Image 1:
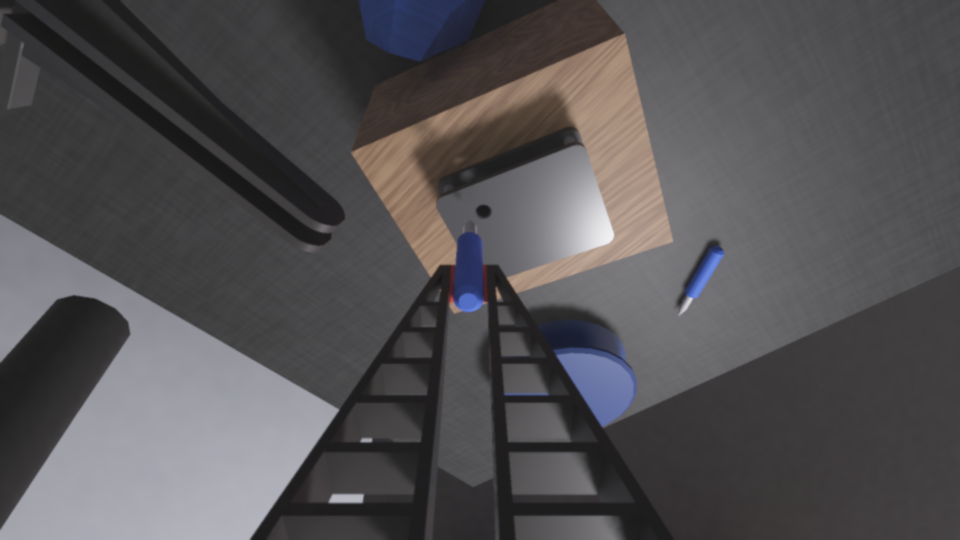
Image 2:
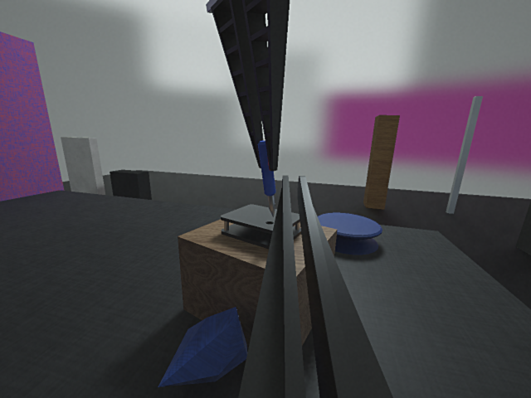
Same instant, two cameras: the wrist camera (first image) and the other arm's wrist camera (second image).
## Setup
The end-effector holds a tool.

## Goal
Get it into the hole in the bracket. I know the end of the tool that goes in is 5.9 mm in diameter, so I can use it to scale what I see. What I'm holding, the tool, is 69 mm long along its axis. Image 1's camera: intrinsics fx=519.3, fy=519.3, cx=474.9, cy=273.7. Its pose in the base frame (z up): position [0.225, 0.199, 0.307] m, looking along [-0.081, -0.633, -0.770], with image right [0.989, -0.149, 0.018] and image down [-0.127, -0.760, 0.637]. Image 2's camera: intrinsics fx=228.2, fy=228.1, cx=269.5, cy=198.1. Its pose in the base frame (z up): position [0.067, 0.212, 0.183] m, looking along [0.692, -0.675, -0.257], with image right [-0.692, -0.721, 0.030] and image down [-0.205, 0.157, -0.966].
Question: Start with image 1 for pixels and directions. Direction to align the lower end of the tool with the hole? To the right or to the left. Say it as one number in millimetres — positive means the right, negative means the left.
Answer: +6.1
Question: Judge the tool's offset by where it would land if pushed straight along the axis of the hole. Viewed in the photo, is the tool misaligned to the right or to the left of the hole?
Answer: Left
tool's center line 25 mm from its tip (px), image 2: (270, 191)
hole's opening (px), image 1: (483, 211)
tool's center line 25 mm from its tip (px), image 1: (469, 244)
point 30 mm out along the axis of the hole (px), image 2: (270, 192)
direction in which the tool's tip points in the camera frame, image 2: [0.12, 0.92, 0.37]
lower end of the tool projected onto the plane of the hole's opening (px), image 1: (469, 210)
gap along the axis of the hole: 8.0 mm
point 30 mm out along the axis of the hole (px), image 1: (485, 251)
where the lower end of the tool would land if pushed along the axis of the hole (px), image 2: (273, 224)
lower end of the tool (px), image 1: (470, 220)
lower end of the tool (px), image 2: (273, 216)
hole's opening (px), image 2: (269, 222)
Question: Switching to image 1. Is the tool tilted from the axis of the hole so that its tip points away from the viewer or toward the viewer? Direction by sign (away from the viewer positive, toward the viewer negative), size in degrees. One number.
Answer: +11.1
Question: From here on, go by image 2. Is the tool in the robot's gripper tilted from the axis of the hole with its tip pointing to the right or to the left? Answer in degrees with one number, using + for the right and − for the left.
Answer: +8.3
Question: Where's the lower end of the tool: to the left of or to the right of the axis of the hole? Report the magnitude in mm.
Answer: 3.2 mm right
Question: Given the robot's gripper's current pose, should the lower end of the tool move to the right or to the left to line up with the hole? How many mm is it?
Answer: 3.2 mm left
